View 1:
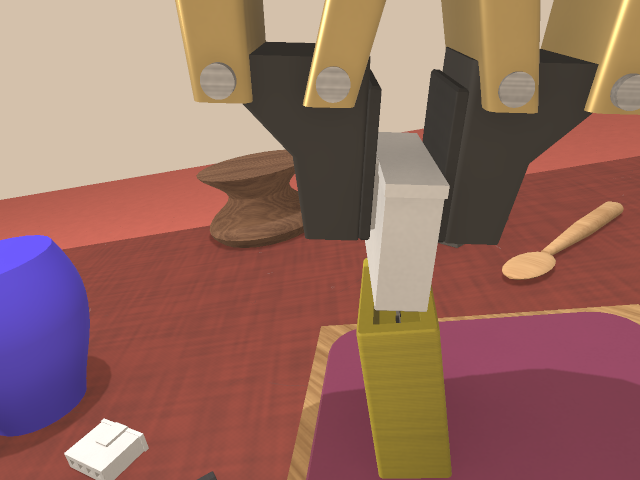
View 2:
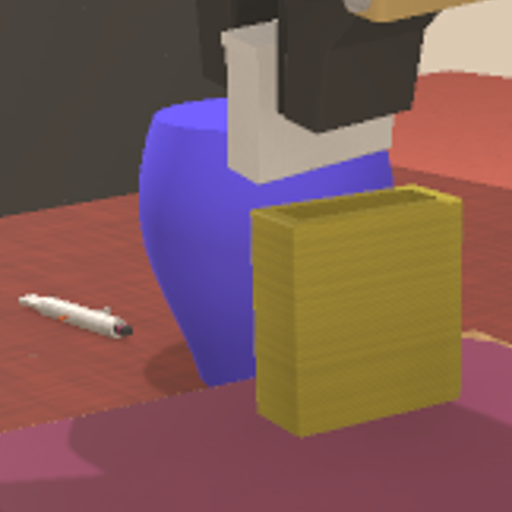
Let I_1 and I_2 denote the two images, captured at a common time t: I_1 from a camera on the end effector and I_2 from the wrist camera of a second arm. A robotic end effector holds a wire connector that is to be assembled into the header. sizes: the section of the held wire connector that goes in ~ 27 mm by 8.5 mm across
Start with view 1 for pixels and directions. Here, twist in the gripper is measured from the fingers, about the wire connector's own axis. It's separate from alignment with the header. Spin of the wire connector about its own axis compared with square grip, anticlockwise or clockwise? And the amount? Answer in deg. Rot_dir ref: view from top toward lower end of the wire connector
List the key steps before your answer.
Across its lower end, its midline runs from [368, 269] to [413, 270]
Square in the fingers, that would run from [368, 269] to [413, 270]
So it's rolled about 0°
=> 0 deg
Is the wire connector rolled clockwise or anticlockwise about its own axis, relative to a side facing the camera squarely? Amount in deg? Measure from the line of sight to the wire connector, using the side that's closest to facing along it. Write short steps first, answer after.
Across its lower end, its midline runs from [368, 269] to [413, 270]
Square to the camera, that would run from [368, 267] to [414, 272]
So it's rolled about 10° anticlockwise
=> 10 deg anticlockwise
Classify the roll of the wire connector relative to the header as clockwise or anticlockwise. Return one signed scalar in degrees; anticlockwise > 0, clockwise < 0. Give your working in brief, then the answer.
Across its lower end, its midline runs from [368, 269] to [413, 270]
Matched to the header, that would run from [368, 267] to [414, 271]
So it's rolled about 6° anticlockwise
=> +6
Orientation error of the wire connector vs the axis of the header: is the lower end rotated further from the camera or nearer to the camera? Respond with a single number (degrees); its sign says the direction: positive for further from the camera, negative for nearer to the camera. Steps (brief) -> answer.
If it were straight, the wire connector would be seen about 64° from end-on
It's seen about 60° from end-on
Its top leans 64 - 60 = 4° nearer to the camera, so its lower end points further from the camera
=> +4
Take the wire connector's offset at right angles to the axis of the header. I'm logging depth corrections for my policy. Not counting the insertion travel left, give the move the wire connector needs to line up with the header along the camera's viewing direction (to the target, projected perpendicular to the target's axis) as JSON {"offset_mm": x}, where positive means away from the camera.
{"offset_mm": 8.9}
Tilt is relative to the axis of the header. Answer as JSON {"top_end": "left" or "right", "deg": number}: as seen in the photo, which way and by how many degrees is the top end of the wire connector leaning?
{"top_end": "right", "deg": 11}
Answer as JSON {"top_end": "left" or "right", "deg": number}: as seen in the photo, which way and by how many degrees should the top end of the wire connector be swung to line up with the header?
{"top_end": "left", "deg": 11}
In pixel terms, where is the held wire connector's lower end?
[391, 269]
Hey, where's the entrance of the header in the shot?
[395, 287]
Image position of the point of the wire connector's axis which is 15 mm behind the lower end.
[399, 195]
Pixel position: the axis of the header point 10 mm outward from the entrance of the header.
[390, 244]
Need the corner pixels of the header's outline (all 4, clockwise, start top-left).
[375, 261], [413, 258], [421, 321], [372, 324]
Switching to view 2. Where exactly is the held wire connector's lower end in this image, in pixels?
[310, 158]
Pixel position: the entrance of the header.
[357, 203]
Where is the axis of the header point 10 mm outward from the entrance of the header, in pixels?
[356, 144]
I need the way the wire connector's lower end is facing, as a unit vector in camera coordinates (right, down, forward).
[-0.02, 0.87, 0.49]
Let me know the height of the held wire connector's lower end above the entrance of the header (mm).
8.7
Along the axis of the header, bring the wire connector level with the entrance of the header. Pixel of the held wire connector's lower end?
[312, 210]
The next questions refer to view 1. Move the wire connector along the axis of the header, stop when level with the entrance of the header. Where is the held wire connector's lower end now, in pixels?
[396, 309]
